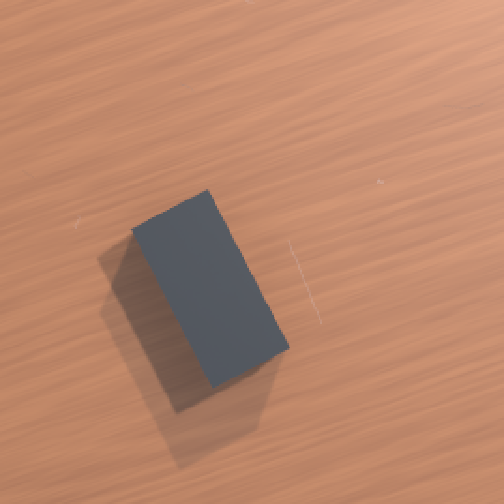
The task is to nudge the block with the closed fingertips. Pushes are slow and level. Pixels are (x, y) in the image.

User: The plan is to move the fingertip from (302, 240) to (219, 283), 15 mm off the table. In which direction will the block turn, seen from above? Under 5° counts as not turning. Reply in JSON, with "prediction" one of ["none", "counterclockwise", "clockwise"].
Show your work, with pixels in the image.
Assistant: In the image, it goes mostly left.
The center of mass is at (210, 288).
The push's line passes through the center of mass.
Pushing left, through the center of mass, slides it with almost no turn.
Answer: {"prediction": "none"}
